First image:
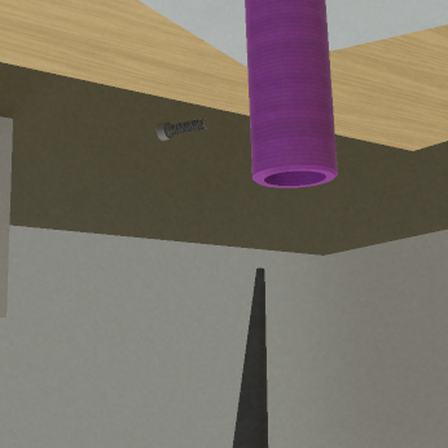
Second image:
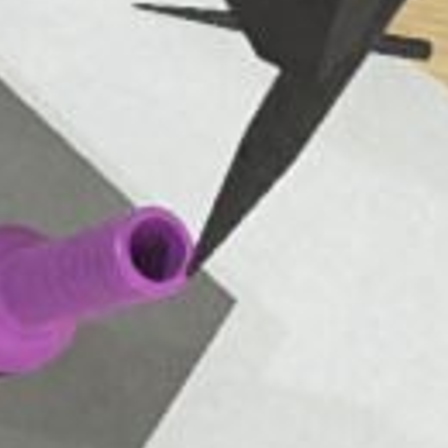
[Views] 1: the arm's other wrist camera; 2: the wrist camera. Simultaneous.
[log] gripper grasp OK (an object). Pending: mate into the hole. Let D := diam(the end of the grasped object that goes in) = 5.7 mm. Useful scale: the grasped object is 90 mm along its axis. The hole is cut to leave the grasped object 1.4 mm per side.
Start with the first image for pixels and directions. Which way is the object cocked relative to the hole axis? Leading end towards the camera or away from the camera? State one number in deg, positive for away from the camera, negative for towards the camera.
20
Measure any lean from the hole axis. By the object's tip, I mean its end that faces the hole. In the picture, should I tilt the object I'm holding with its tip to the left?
Yes
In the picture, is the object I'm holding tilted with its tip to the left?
No
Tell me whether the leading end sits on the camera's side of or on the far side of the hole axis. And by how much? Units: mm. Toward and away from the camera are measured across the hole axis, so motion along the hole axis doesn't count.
Far side, 2.0 mm
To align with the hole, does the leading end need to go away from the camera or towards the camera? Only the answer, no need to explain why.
Towards
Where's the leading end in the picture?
(260, 269)
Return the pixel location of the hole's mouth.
(295, 178)
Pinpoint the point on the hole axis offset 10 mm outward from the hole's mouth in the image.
(299, 251)
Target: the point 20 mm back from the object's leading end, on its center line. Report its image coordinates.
(252, 415)
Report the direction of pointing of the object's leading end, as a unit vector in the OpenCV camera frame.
[0.05, -0.80, 0.59]
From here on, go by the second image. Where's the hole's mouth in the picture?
(157, 249)
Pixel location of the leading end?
(188, 274)
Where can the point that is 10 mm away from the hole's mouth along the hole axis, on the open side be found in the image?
(197, 236)
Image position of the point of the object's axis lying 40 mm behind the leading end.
(283, 124)
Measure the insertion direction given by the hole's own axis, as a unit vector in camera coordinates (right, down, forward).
[-0.54, 0.22, 0.81]
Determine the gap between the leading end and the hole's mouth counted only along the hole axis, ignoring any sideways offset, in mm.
11.9 mm
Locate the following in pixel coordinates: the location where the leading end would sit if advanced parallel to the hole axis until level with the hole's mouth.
(140, 287)
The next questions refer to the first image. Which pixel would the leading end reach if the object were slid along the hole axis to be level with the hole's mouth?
(256, 184)
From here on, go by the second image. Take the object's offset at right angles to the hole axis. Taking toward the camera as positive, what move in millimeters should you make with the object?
-4.0 mm
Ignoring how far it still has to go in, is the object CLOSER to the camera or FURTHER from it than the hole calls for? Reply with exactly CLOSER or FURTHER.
CLOSER
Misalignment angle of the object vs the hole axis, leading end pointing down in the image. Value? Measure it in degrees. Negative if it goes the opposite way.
16
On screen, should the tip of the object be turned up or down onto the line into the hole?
up
